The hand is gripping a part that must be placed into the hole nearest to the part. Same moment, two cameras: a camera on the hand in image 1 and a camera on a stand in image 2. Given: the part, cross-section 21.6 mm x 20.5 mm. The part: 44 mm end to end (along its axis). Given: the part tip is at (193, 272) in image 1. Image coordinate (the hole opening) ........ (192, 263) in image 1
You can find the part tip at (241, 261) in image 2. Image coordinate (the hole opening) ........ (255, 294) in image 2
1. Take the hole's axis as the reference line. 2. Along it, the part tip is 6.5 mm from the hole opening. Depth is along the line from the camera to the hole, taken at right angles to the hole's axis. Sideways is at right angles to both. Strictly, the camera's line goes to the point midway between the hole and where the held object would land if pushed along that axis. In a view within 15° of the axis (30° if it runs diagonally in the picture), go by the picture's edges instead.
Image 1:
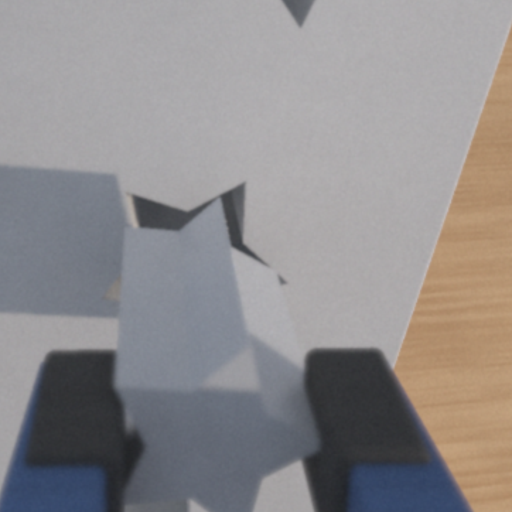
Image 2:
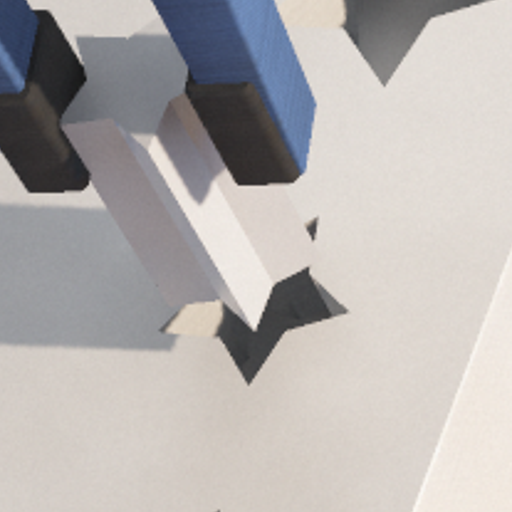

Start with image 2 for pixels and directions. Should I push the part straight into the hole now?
No. Roll the part 13.2 degrees clockwise, as seen from its tail end. Move the part 1 mm towards the camera. Then push it straight in.

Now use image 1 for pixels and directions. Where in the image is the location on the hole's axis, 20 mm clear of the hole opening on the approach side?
(198, 323)

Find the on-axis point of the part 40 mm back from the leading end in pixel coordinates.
(209, 424)

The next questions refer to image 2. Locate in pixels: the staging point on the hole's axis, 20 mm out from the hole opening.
(210, 217)

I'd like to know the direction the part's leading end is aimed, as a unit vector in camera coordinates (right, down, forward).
[0.24, 0.53, 0.81]

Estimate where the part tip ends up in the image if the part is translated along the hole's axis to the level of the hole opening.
(255, 286)

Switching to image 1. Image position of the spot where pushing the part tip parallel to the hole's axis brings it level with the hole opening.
(191, 254)
